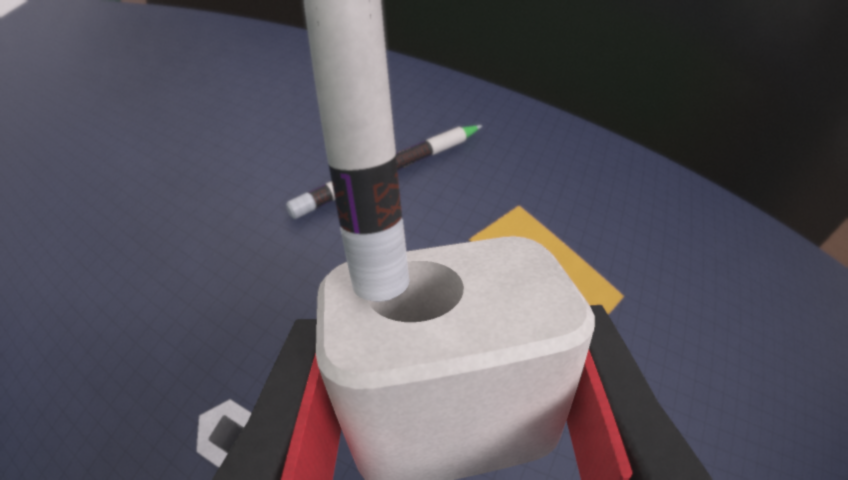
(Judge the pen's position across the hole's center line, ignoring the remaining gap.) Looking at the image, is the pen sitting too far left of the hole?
Yes

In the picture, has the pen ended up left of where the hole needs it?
Yes
